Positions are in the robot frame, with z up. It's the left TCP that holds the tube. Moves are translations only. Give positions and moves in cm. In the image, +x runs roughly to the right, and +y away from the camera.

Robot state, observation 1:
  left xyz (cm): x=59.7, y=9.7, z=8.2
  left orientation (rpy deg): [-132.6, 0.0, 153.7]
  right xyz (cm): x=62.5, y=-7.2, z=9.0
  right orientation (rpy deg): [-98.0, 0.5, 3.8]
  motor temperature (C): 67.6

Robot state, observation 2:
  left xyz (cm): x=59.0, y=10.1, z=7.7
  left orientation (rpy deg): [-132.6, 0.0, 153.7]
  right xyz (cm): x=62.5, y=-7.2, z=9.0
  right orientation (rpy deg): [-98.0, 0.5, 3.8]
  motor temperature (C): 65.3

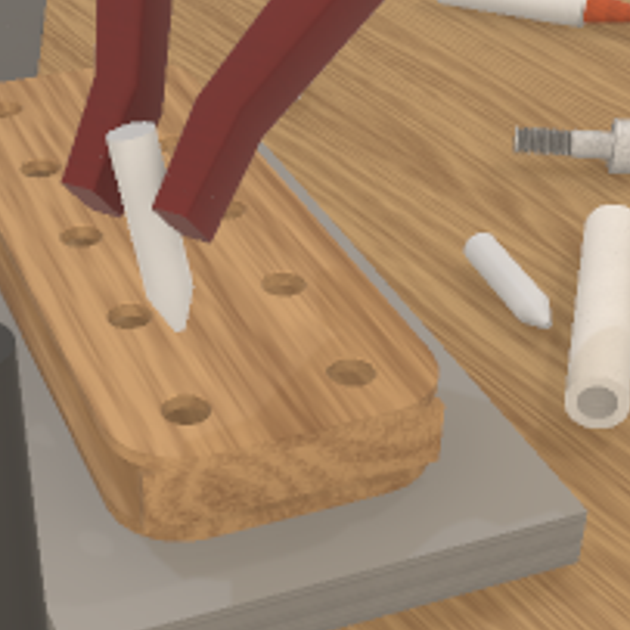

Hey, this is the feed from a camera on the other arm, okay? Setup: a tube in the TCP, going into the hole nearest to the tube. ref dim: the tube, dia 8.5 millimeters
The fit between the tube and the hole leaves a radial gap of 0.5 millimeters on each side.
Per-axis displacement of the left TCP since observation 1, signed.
x=-0.7, y=0.4, z=-0.5
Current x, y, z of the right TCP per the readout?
x=62.5, y=-7.2, z=9.0
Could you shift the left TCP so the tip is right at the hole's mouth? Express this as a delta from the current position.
x=0.1, y=0.2, z=-1.9
